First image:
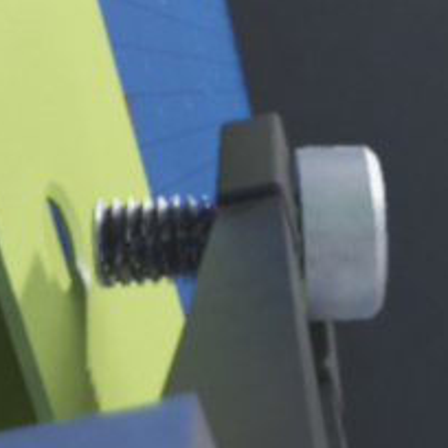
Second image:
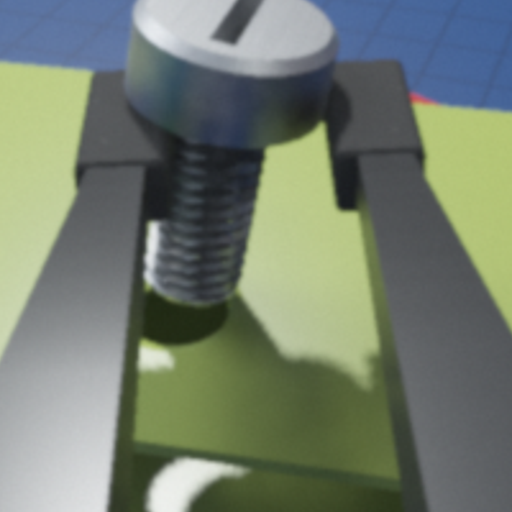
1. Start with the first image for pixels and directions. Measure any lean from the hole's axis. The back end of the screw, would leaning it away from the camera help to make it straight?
No
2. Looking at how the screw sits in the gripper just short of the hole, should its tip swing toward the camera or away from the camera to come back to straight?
Its tip should swing 7° away from the camera.
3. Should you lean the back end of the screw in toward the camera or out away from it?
toward
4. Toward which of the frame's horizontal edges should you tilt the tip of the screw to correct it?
Toward the bottom edge
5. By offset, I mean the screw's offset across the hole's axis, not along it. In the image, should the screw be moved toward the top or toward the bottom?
Top
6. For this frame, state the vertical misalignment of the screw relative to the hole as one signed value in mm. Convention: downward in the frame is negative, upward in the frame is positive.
-1.1 mm
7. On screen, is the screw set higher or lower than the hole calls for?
lower
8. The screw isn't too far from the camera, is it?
Yes, it is.
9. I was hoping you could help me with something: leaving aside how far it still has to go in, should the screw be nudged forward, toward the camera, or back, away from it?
forward
